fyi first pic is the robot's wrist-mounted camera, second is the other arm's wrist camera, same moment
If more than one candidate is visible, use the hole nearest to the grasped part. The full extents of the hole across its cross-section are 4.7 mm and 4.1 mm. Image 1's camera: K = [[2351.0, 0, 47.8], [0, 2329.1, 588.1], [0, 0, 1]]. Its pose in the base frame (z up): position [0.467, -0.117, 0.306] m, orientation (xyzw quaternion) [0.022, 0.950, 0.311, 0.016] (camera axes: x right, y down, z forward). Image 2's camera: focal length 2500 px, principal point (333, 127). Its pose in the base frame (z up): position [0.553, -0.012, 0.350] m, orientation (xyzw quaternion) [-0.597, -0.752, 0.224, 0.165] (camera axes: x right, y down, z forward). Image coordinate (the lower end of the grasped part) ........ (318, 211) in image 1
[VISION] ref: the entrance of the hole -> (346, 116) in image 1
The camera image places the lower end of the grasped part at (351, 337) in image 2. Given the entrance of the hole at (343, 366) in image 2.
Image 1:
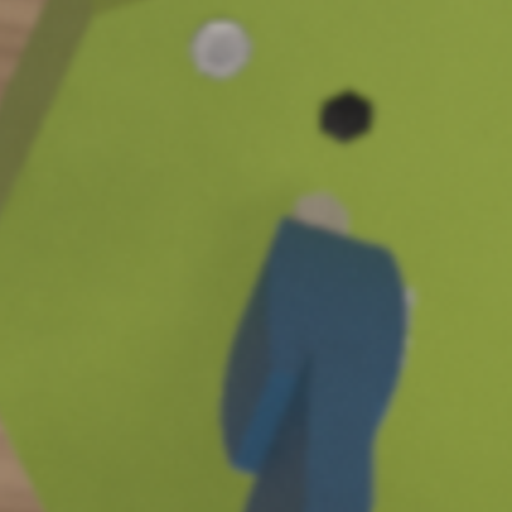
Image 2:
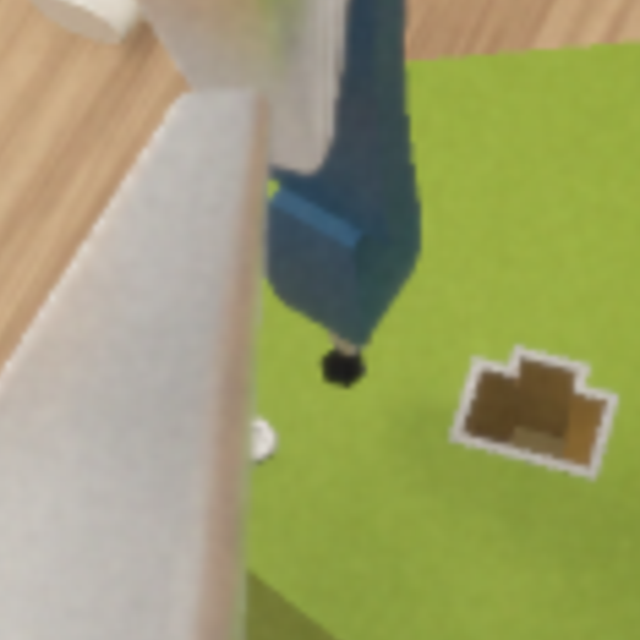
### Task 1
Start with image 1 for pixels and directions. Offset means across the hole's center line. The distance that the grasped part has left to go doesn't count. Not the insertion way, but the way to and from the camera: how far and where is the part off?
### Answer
1.1 mm too far from the camera
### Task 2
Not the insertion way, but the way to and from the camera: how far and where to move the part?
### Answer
1.1 mm closer to the camera
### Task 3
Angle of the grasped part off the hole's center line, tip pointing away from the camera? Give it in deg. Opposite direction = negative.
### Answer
1.3
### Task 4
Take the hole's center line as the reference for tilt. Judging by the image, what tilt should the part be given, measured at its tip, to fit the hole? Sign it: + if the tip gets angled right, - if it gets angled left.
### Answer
-5.3°
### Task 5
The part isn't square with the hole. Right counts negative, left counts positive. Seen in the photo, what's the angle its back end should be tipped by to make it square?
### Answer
-5.3°
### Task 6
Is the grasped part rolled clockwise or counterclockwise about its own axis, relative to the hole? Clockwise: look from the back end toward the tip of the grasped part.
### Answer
clockwise
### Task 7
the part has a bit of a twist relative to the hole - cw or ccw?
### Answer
cw
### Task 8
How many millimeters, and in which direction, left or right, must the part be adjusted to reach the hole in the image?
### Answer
3.3 mm, right
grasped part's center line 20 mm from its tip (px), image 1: (313, 350)
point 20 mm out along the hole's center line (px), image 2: (339, 262)
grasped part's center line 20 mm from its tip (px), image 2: (342, 244)
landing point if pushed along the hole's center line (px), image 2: (353, 398)
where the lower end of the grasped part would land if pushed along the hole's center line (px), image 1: (306, 138)
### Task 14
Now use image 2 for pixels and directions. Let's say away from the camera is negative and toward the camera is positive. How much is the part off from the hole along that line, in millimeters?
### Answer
+3.3 mm
